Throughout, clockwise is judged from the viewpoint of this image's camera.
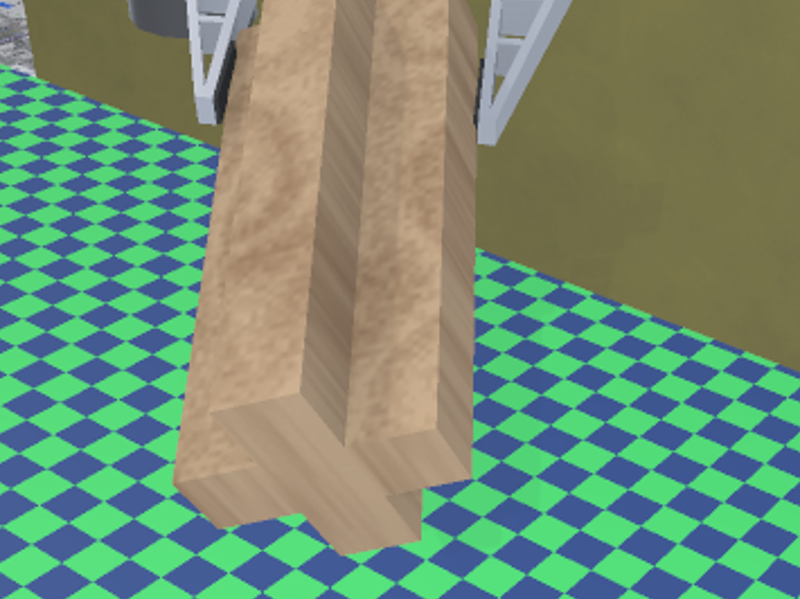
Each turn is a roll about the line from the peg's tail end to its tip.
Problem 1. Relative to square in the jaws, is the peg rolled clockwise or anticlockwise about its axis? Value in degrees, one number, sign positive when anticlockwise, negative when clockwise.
22
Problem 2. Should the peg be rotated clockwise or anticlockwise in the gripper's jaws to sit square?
clockwise
